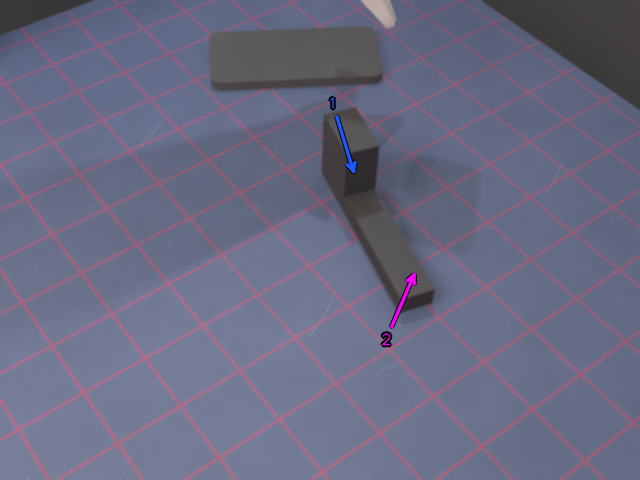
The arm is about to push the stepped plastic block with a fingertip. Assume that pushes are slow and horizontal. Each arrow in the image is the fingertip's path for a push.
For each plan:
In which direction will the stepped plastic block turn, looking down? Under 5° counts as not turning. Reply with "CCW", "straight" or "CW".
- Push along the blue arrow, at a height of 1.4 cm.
straight
